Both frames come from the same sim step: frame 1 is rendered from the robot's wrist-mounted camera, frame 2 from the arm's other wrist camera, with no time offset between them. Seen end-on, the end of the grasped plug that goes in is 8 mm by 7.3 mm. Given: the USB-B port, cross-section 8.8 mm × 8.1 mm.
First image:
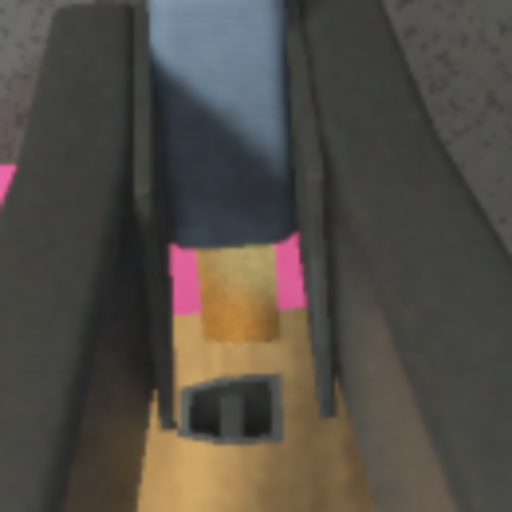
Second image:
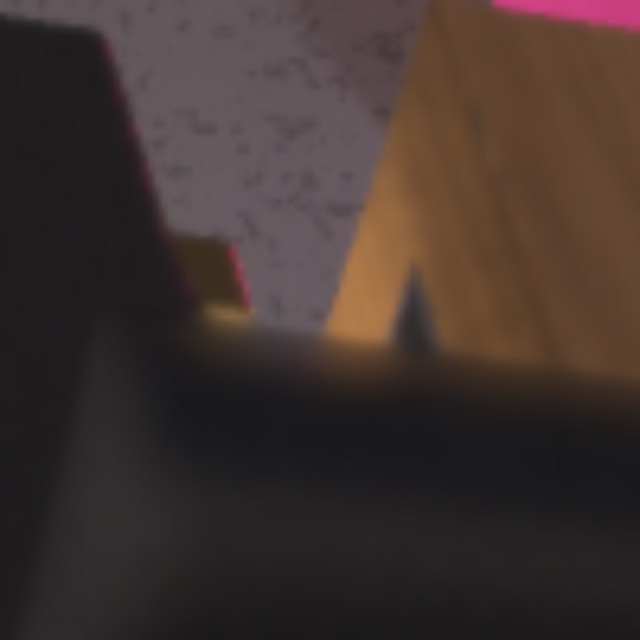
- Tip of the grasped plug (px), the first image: x=240, y=320
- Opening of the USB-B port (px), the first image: x=230, y=410
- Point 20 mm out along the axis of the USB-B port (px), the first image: x=216, y=240
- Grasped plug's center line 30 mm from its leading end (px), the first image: x=219, y=45
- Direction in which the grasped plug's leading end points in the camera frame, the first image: [0.05, 0.87, 0.50]
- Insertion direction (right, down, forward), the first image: [0.05, 0.87, 0.50]
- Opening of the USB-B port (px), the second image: x=405, y=386
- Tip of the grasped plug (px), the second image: x=228, y=334
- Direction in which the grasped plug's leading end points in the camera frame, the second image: [0.98, 0.14, 0.15]
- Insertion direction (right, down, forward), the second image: [0.98, 0.14, 0.15]
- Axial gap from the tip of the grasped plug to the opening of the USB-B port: 11 mm
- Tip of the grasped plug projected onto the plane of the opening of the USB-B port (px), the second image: x=412, y=360
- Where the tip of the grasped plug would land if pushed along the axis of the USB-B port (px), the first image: x=247, y=407
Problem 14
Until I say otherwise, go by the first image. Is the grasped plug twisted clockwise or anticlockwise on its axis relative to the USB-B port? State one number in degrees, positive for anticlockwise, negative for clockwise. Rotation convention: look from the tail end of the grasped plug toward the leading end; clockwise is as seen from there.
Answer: 2
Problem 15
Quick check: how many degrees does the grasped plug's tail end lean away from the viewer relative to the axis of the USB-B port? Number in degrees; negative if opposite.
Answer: 0
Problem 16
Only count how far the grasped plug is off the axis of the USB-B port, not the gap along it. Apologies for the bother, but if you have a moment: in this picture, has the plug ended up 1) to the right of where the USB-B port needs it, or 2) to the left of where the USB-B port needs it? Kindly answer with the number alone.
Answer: 1
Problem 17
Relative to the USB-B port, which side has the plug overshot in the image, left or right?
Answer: Right
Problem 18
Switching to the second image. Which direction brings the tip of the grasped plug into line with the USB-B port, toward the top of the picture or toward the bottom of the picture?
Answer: Down
